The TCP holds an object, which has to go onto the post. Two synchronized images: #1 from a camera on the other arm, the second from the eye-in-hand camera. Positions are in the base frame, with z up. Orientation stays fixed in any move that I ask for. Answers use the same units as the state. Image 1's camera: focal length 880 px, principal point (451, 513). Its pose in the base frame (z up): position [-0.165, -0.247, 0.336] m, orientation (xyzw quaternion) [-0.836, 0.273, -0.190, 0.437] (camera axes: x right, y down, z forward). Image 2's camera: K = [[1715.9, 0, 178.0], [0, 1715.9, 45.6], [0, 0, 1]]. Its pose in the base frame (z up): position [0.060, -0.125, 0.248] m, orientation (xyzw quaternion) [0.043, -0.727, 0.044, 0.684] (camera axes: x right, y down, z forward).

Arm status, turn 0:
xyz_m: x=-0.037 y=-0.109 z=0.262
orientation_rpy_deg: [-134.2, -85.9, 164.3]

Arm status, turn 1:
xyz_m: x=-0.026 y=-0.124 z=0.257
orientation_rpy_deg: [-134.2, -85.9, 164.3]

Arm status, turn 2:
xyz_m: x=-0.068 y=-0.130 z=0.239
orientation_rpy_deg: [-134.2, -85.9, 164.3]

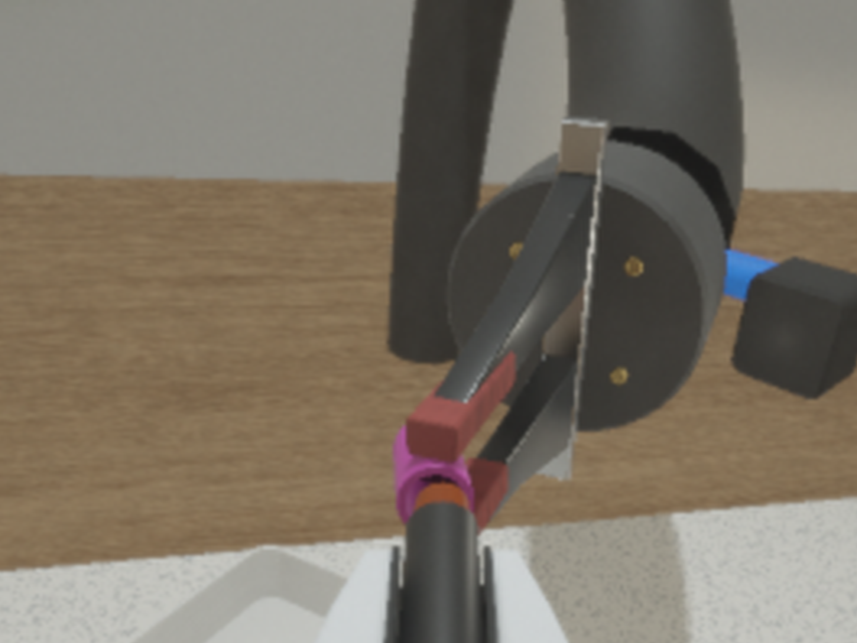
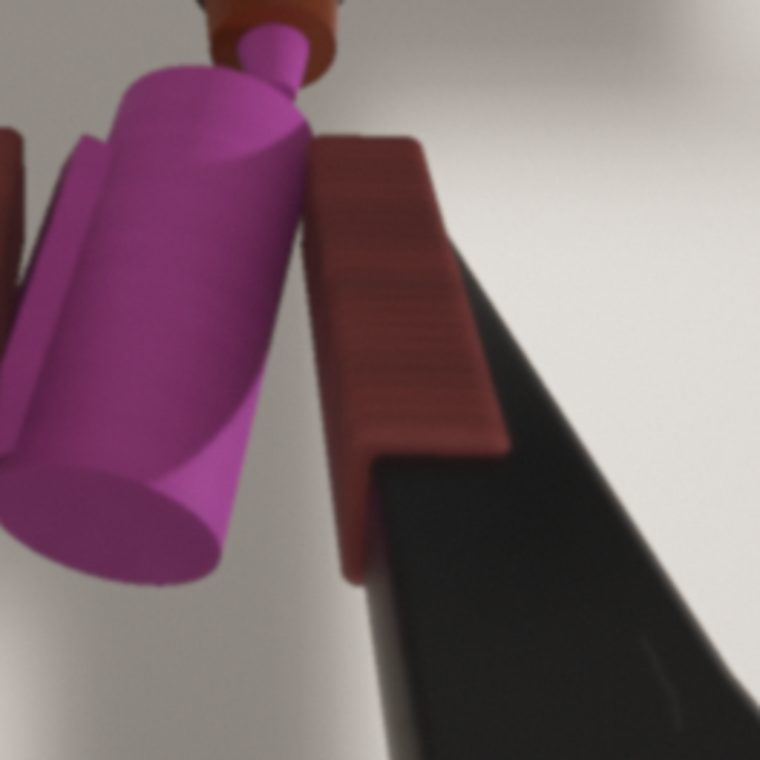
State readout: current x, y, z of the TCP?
x=-0.068 y=-0.130 z=0.239
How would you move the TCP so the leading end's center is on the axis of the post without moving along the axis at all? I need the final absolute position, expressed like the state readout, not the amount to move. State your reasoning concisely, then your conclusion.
Now at x=-0.068 y=-0.130 z=0.239
Move by x=0.001 y=-0.001 z=0.004
x: -0.068 + 0.001 = -0.067
y: -0.130 - 0.001 = -0.131
z: 0.239 + 0.004 = 0.243
Final answer: x=-0.067 y=-0.131 z=0.243
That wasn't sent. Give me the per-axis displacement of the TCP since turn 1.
x=-0.042 y=-0.006 z=-0.018
